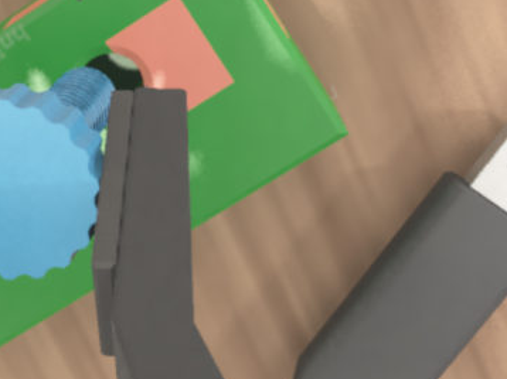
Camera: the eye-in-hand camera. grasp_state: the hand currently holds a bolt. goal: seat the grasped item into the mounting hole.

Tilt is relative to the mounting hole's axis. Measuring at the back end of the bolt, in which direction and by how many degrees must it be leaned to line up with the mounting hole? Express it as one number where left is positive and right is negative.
-11°
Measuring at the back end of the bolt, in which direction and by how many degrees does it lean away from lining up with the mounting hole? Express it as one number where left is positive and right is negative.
+11°
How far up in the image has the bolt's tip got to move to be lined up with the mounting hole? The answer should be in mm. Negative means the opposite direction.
-2
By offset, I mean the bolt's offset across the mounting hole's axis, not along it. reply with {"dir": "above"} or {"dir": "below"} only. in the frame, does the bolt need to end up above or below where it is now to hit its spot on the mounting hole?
{"dir": "below"}
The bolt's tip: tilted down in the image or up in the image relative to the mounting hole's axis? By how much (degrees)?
Up, 6°
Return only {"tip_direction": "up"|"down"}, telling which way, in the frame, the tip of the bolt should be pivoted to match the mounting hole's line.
{"tip_direction": "down"}
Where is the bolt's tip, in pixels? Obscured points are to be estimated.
[86, 97]
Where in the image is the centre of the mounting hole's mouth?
[110, 88]
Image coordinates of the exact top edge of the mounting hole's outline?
[110, 55]
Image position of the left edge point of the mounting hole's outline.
[76, 87]
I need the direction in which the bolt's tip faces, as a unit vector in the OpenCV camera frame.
[0.25, -0.35, 0.90]
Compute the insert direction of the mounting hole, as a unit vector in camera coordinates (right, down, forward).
[0.06, -0.26, 0.96]
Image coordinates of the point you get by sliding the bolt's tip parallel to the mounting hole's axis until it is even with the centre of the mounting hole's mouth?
[93, 75]
